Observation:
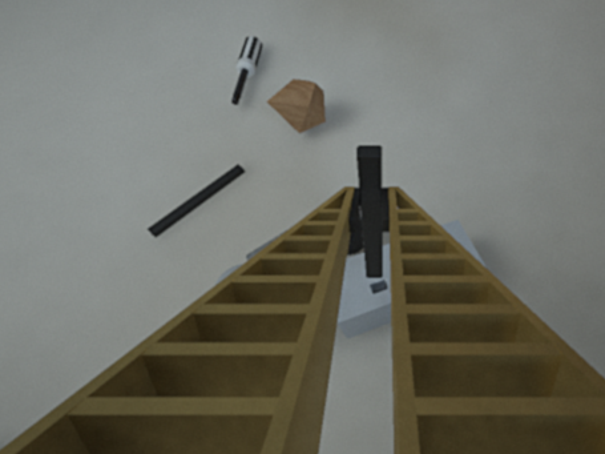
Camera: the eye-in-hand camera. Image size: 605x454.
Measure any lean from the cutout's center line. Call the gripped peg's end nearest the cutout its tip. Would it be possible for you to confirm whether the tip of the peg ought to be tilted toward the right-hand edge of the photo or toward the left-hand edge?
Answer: It ought to be tilted toward the right-hand edge.
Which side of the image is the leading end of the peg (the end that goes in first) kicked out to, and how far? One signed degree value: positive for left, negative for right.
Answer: 6°
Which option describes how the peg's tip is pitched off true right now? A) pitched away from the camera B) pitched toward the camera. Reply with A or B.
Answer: B
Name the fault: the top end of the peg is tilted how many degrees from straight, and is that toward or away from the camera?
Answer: 2 degrees away from the camera
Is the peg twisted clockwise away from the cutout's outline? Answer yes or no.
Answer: Yes
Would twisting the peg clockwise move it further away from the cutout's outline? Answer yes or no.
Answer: Yes
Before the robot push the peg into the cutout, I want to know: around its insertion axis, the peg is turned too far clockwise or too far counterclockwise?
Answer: Too far clockwise
